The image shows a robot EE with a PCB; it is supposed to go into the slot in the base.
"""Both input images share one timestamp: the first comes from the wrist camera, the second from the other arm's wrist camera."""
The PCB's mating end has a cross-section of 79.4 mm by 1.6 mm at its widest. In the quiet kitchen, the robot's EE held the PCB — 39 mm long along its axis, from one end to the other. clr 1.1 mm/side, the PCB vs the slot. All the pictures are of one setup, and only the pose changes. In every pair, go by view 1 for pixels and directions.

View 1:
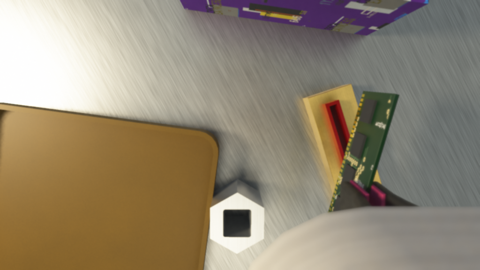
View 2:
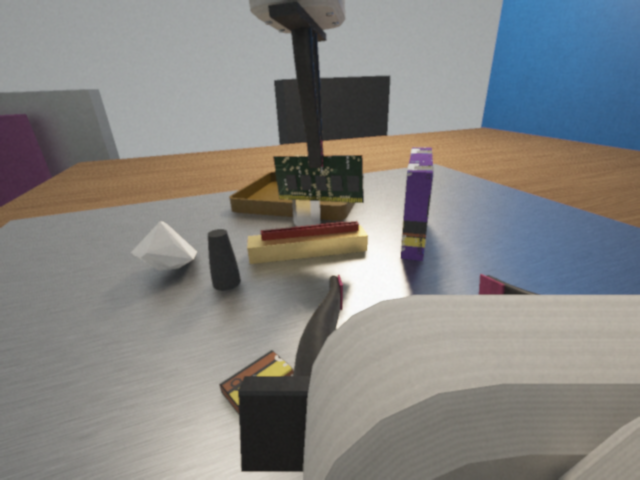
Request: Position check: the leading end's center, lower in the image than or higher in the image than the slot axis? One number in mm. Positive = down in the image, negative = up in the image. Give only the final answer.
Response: -6.4
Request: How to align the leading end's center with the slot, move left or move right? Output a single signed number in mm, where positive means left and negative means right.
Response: -13.5
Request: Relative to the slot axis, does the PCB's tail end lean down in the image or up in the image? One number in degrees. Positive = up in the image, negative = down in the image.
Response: -3
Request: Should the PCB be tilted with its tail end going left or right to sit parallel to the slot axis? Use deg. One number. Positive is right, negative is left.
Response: 1
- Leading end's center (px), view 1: (339, 177)
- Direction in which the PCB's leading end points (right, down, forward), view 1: [0.00, -0.13, 0.99]

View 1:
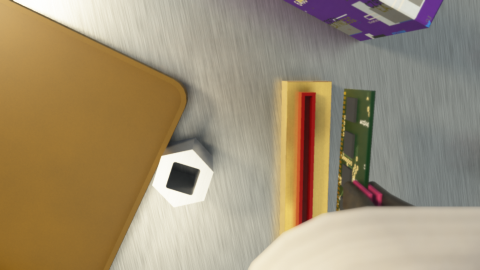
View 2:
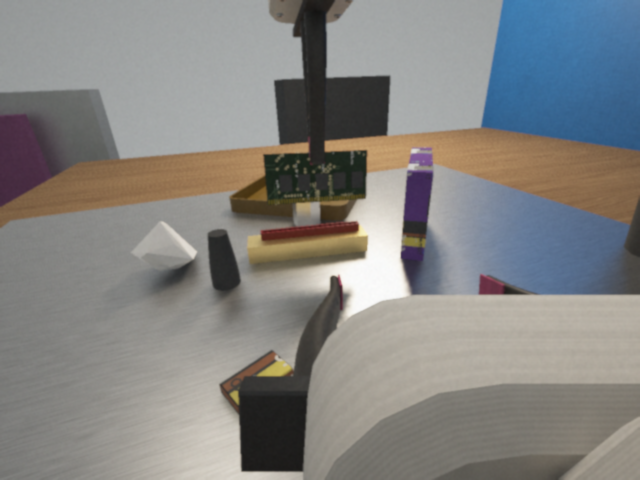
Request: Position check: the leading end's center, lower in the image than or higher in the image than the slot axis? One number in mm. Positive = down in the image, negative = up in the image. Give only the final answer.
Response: -5.7
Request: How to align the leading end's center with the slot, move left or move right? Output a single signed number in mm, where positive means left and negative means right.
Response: 9.1
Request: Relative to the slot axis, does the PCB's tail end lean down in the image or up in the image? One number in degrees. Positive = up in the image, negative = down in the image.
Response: 1
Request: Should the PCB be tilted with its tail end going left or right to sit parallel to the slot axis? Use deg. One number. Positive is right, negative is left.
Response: 4
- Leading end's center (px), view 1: (339, 177)
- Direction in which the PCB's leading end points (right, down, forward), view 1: [0.00, -0.13, 0.99]

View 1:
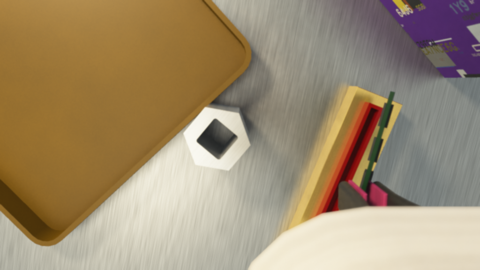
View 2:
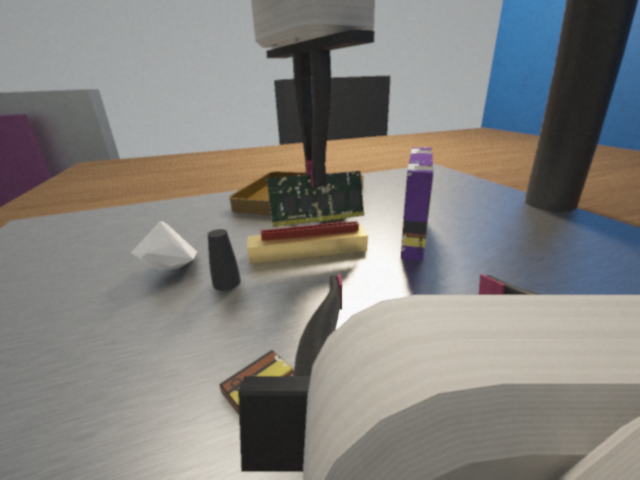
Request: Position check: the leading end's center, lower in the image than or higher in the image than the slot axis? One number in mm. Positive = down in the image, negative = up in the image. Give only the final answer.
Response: -4.2
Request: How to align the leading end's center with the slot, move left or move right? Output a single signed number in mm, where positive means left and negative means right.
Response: 9.6
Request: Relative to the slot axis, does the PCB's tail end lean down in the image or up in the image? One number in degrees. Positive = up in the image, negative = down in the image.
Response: 6
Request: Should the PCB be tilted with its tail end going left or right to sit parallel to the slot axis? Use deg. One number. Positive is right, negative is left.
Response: 19
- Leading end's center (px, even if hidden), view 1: (364, 185)
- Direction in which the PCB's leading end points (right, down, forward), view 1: [0.32, -0.02, 0.95]

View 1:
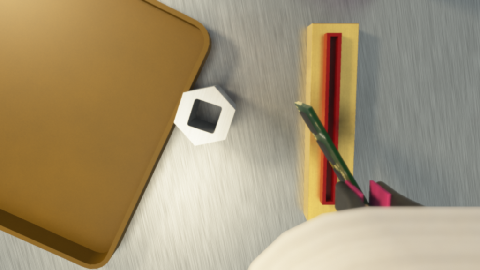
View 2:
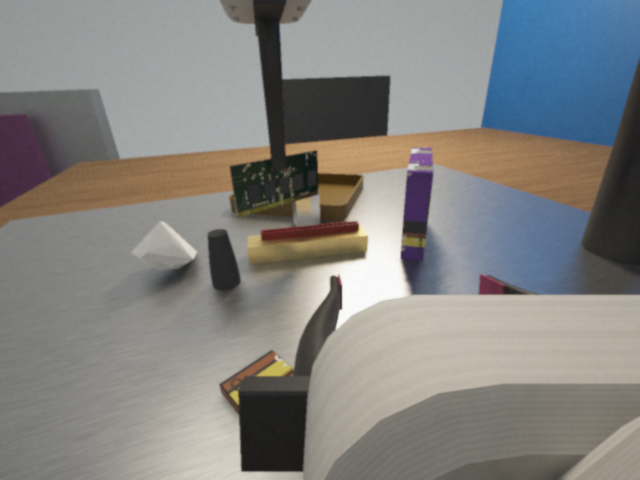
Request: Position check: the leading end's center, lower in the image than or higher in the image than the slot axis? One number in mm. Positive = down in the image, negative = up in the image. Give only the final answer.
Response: 23.0
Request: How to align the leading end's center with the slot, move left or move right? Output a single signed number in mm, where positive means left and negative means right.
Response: -0.1
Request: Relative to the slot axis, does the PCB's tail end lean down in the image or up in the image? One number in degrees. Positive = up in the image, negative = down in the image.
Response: 1
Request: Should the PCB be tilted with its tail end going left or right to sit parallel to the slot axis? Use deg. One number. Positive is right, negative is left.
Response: 0
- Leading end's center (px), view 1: (340, 177)
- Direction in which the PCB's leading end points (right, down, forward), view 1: [0.00, -0.13, 0.99]
